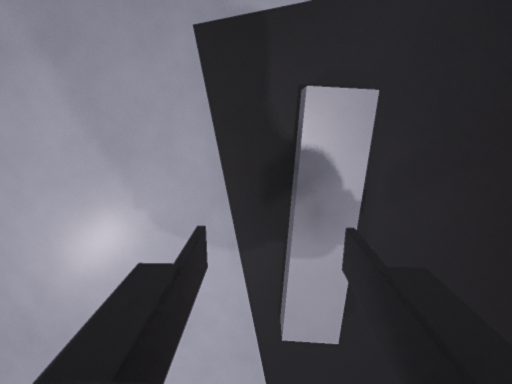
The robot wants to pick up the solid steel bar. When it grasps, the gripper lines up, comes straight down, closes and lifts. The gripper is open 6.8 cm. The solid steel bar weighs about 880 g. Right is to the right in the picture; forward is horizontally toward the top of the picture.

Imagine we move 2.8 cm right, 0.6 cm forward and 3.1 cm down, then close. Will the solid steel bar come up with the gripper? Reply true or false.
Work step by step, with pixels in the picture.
Open fingertips: [263, 214] and [375, 216]
Their height above the table: 1.0 cm
Way in: clear.
The fingers overlap it by 1.0 cm from their tips.
Width at the pads: 3.7 cm
Once gripped, the pads press on it head-on.
Weight: about 880 g
Center of mass: [320, 224], 0.6 cm horizontally from the middle of where it's gripped
The pads can hold that.
Answer: true

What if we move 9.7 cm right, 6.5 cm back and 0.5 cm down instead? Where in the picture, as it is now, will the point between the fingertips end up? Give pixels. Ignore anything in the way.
[441, 349]

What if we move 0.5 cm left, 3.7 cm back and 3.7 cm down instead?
[264, 273]

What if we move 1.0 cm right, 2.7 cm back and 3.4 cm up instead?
[302, 348]

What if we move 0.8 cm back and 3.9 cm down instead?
[272, 231]

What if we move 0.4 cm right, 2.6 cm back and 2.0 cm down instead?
[278, 272]

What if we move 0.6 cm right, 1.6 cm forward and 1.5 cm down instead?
[284, 208]
